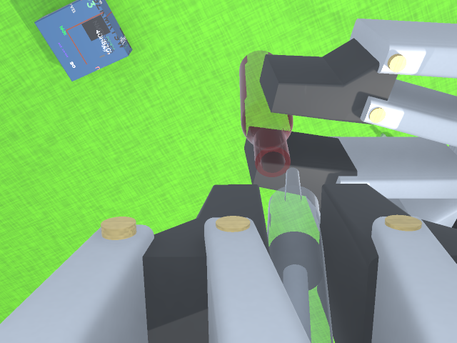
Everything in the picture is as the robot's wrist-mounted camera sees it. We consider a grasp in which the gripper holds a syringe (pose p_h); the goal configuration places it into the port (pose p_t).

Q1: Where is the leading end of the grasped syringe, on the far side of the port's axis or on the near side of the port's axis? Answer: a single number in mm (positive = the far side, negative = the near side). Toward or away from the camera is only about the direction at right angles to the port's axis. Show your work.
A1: Tip at x=292, y=172, port at x=272, y=162
Gap along the axis ≈ 8.3 mm
Pushed straight in, it lands at x=289, y=156
Its miss has a component of 3.4 px to the near side
Scale that way ≈ 3.24 px/mm
Offset = 3.4 / 3.24 = 1.0 mm
So: -1.0
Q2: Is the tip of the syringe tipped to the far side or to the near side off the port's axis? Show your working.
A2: If it were straight, the syringe would be seen about 33° from end-on
It's seen about 31° from end-on
Its tail end leans 33 - 31 = 2° to the near side, so its tip points to the far side
So: Far side
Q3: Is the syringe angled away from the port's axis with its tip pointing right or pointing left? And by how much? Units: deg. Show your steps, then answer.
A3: Tip at x=292, y=172
30 mm back along its center line: x=294, y=254
If it were straight, that would be at x=309, y=256
The difference has a component of 14.4 px left
At about 5.25 px/mm, that's 14.4 / 5.25 = 2.7 mm
Its tail end leans asin(2.7 / 30) = 5° that way, so its tip points right
So: Right, 5 degrees
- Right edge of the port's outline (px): x=285, y=160
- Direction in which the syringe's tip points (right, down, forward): [0.11, -0.53, 0.84]
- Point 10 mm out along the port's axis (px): x=275, y=183
